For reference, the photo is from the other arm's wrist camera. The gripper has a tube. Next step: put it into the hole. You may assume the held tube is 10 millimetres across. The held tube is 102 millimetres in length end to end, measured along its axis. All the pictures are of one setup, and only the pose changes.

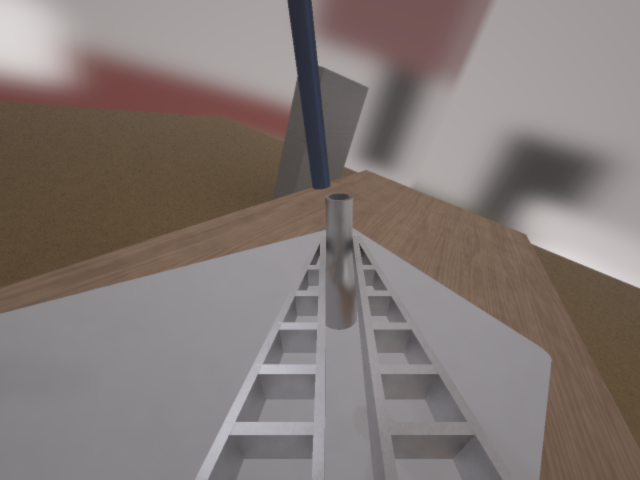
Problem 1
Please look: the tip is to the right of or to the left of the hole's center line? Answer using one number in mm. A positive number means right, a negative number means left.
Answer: -9.9
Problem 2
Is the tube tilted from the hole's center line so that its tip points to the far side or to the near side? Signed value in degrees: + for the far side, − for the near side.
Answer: 3
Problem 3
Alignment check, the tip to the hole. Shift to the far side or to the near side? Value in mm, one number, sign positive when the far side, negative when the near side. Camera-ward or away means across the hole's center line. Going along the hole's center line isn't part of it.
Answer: 3.7

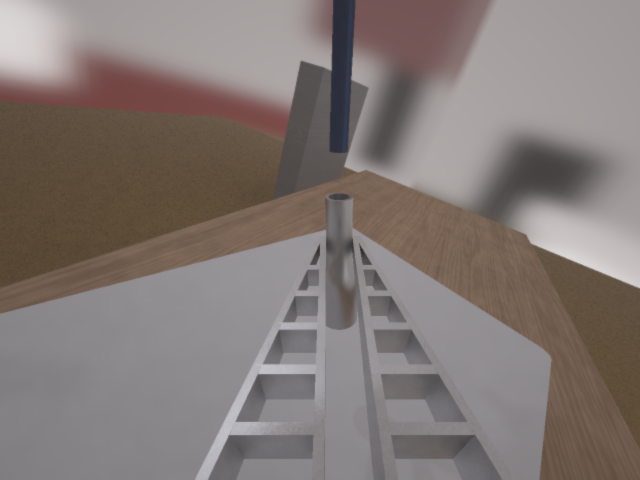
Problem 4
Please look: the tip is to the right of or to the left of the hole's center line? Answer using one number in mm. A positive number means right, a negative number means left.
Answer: -0.4
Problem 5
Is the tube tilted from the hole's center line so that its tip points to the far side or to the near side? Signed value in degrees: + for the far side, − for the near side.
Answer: -1
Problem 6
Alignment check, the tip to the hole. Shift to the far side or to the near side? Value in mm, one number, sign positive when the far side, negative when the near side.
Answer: -1.5
